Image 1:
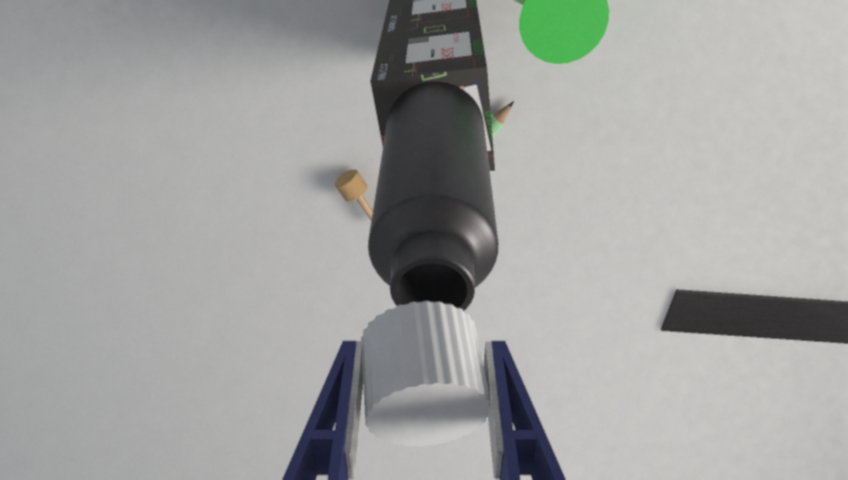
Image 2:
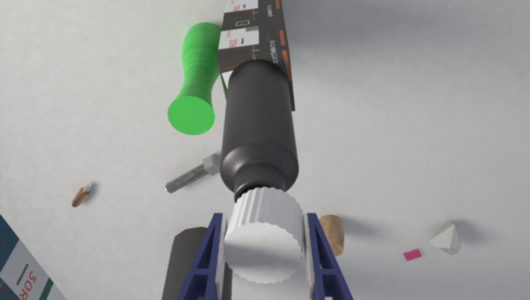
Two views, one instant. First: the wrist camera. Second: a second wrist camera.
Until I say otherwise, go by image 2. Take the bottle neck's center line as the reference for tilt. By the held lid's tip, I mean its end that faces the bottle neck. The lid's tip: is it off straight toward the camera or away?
Away, by 11.2°.
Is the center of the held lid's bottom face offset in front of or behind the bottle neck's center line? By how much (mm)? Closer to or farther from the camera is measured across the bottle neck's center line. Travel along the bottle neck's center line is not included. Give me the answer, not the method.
3 mm in front
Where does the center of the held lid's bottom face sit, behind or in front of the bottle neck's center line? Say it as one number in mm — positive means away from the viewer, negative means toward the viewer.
-3
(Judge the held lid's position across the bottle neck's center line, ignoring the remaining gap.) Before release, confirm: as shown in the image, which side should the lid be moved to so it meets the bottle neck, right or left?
Left
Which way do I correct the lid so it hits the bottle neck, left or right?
left
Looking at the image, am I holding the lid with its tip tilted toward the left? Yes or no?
No
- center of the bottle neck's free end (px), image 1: (432, 291)
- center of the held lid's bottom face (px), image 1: (418, 337)
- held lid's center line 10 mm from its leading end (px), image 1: (423, 378)
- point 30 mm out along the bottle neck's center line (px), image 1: (430, 397)
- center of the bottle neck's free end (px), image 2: (259, 199)
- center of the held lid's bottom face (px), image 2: (268, 216)
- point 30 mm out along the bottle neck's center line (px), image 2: (261, 269)
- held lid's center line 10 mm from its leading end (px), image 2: (265, 236)
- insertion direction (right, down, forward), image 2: [-0.02, -0.63, 0.78]
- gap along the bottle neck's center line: 11 mm
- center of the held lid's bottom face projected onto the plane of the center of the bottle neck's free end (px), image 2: (267, 193)
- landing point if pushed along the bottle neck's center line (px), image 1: (420, 301)
